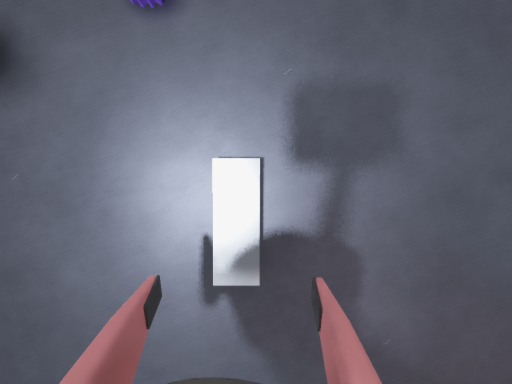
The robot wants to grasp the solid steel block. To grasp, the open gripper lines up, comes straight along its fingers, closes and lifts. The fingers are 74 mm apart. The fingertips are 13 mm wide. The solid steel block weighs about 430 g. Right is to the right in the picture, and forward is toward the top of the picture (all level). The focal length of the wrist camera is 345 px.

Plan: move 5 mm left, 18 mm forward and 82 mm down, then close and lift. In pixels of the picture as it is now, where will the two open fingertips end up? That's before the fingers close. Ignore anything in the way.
[185, 223] and [287, 225]

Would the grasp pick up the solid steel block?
Yes
